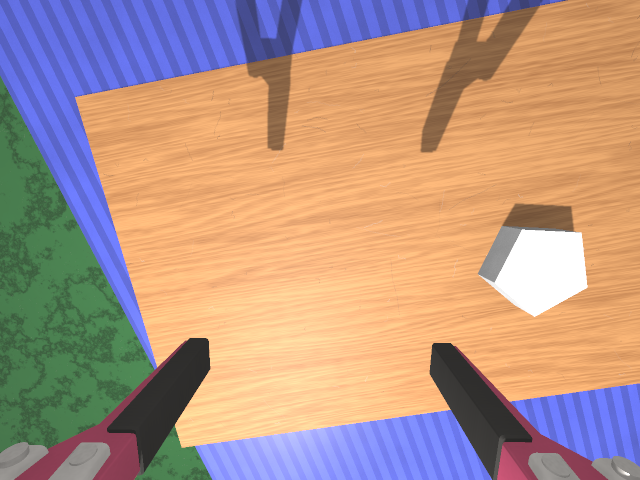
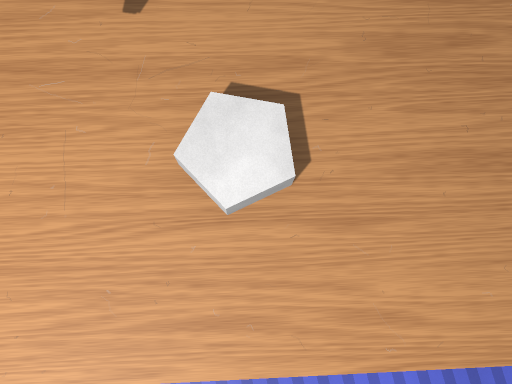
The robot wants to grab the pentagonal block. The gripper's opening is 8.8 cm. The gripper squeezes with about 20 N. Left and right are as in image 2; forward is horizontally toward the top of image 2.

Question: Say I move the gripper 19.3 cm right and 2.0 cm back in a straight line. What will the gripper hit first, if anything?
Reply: Nothing
